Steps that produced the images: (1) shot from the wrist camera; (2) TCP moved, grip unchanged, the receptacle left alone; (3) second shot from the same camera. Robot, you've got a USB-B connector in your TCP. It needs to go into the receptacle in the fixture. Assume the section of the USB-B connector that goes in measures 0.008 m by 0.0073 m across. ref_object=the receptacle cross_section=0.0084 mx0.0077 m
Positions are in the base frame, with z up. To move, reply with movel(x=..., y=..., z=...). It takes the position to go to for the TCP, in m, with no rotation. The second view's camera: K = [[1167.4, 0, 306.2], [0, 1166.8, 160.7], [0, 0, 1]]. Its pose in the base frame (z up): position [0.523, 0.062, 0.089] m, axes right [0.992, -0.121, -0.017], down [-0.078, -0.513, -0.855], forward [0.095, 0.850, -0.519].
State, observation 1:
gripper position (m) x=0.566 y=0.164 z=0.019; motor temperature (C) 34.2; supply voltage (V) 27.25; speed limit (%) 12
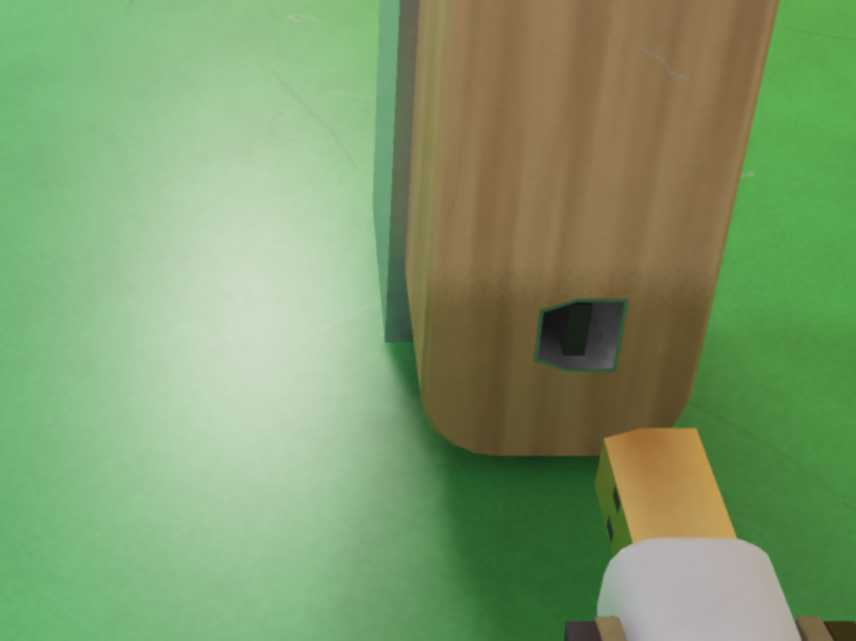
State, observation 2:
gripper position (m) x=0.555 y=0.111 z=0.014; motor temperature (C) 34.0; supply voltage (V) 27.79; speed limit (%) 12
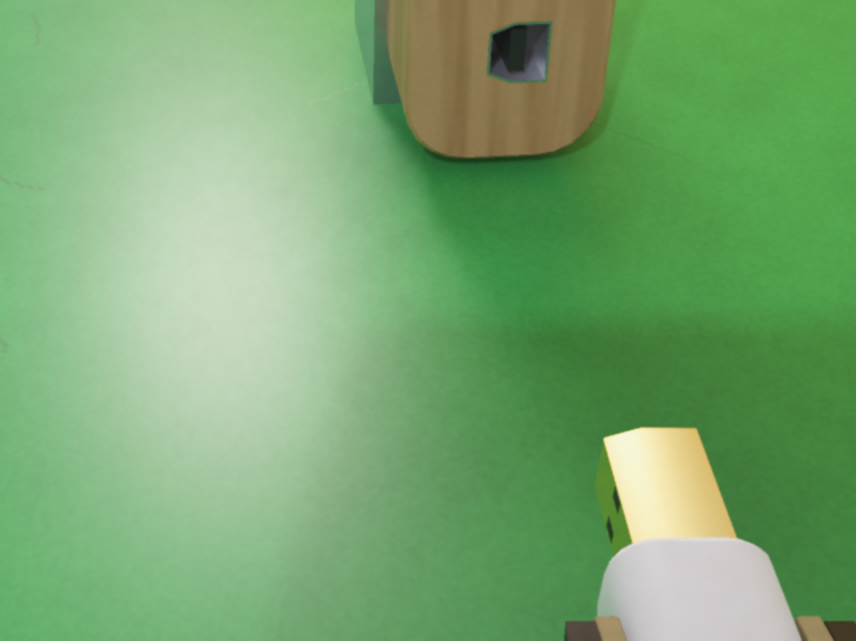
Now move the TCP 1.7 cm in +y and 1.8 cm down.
movel(x=0.555, y=0.128, z=-0.004)
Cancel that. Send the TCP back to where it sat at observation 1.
movel(x=0.566, y=0.164, z=0.019)
